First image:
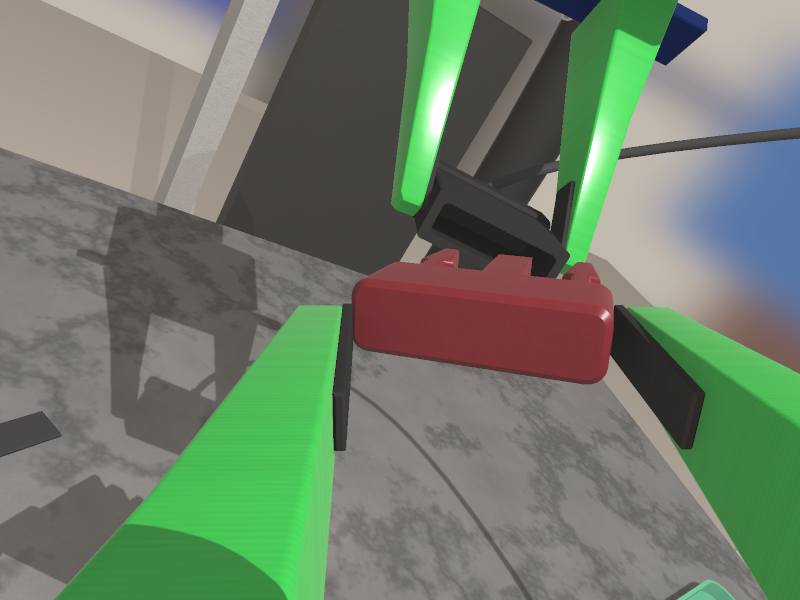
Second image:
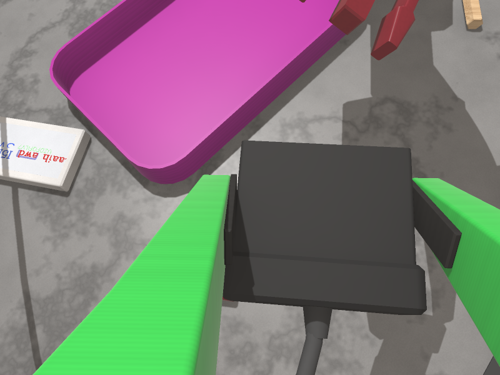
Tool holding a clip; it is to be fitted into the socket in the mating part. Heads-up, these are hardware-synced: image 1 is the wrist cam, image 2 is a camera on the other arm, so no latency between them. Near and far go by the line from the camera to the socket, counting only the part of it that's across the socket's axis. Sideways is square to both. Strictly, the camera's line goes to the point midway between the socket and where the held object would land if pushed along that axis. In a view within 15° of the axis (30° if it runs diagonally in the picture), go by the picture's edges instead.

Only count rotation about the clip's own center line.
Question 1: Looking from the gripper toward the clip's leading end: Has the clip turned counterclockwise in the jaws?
no

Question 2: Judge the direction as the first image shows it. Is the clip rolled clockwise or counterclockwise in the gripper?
clockwise

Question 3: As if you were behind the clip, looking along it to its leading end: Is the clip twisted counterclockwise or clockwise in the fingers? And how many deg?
2 degrees clockwise

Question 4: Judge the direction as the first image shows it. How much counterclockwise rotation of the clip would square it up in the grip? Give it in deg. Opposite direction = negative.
2
